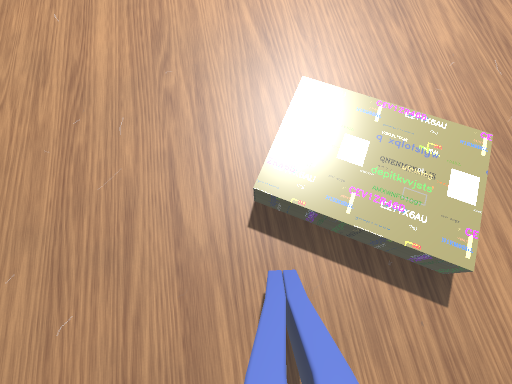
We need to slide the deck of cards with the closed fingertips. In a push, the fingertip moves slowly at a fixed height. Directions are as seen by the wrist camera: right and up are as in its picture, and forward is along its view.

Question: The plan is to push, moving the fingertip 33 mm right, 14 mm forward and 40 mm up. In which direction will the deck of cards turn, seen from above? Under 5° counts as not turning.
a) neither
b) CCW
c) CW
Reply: a
